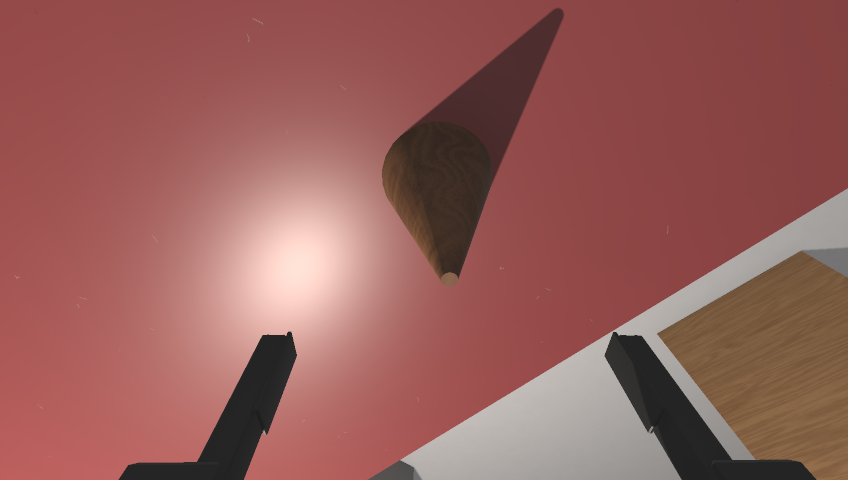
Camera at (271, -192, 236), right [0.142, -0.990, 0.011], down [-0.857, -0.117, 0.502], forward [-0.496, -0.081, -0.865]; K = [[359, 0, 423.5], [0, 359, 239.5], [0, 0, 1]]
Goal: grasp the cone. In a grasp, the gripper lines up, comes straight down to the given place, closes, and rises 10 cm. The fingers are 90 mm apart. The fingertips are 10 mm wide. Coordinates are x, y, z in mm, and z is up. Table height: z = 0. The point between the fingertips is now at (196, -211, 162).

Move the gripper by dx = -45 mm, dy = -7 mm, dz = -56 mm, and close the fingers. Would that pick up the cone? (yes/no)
no

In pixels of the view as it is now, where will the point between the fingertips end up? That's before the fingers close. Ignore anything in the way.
(440, 324)

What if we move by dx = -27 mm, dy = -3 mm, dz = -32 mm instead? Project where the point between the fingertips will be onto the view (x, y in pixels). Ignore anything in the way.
(441, 331)

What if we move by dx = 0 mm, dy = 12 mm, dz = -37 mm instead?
(411, 265)

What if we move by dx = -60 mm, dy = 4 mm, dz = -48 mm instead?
(414, 357)

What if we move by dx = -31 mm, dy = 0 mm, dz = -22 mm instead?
(433, 358)

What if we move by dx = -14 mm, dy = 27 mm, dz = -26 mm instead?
(367, 310)

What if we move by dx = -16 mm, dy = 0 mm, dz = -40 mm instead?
(437, 298)

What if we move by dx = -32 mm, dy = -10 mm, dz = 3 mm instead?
(466, 424)

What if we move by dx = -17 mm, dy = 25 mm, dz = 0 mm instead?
(361, 376)
